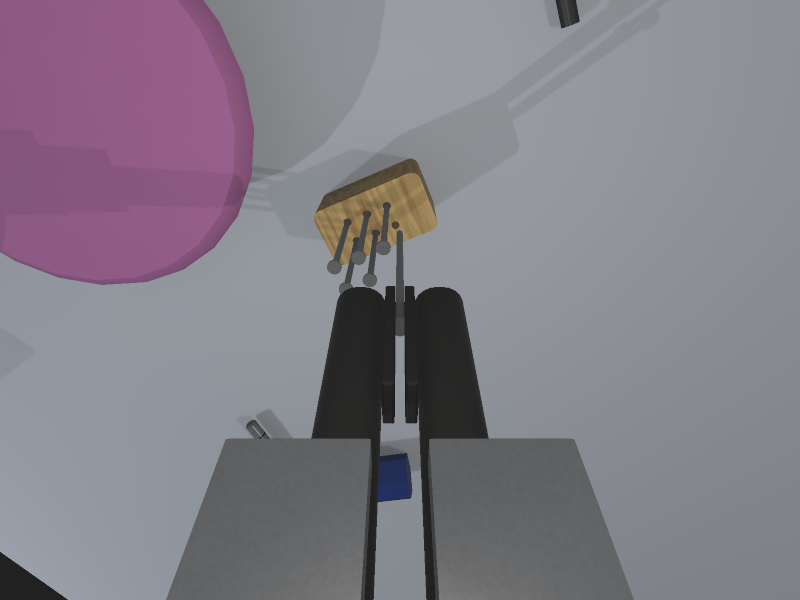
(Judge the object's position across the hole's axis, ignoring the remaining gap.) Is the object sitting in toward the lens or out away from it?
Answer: in
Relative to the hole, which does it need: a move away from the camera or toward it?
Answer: away
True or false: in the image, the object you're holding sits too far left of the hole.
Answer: False
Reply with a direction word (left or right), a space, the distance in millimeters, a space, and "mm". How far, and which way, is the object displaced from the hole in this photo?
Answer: right 1.6 mm
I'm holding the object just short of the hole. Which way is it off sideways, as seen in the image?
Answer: Right.
